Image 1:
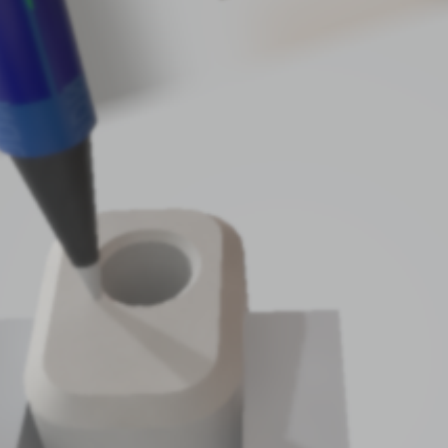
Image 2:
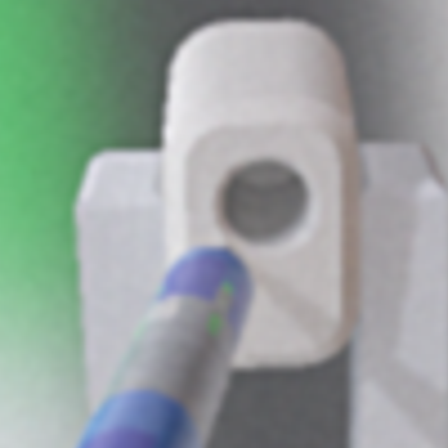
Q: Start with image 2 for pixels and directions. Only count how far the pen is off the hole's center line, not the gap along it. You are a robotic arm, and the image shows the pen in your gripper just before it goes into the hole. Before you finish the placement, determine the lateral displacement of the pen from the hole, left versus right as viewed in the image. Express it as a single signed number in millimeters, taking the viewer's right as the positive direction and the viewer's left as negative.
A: -3.8 mm
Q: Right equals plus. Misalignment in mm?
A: -3.8 mm
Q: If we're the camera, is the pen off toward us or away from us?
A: away from us
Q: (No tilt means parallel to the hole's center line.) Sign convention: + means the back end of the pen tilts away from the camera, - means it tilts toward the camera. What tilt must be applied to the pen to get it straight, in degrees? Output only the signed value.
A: +6.1
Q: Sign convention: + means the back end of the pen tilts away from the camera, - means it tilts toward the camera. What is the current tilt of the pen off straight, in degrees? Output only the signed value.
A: -6.1
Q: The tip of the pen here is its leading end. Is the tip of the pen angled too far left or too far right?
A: Too far right
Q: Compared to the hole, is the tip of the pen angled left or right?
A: Right.
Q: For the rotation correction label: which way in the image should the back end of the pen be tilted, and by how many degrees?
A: Right, 5.0°
